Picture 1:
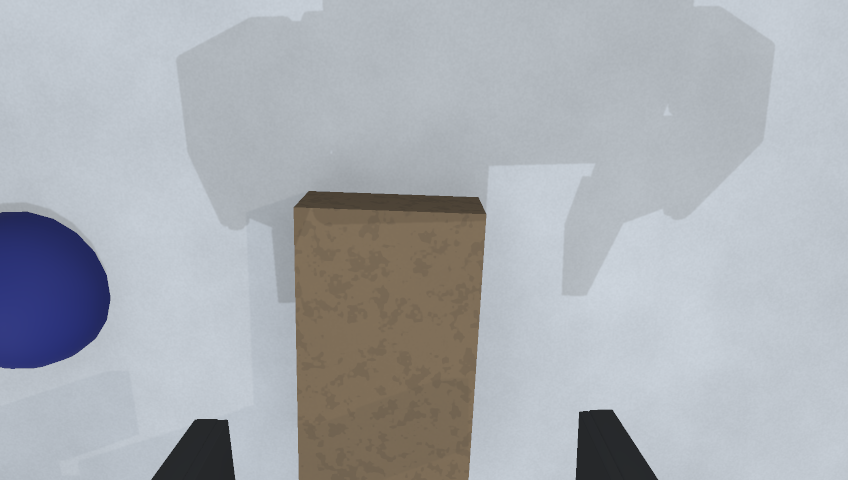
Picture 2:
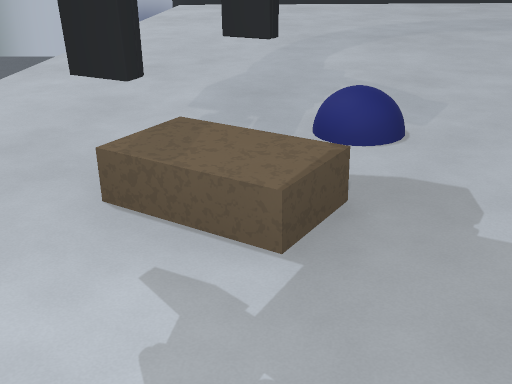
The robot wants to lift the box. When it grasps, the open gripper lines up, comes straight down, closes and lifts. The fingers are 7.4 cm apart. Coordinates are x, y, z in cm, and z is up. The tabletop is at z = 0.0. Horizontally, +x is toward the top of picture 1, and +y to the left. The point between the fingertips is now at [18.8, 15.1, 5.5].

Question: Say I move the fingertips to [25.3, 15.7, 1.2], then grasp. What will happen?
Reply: The fingers miss it, and close on air.

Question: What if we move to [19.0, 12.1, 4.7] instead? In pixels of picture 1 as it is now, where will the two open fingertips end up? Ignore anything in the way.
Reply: [376, 433] and [700, 425]

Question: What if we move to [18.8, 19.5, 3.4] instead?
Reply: [86, 409] and [382, 402]

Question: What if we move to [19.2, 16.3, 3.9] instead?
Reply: [205, 404] and [513, 396]

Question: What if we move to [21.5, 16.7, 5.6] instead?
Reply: [146, 348] and [509, 340]

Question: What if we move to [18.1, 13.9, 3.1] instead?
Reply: [313, 426] and [600, 420]

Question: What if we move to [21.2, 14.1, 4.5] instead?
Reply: [284, 339] and [616, 331]
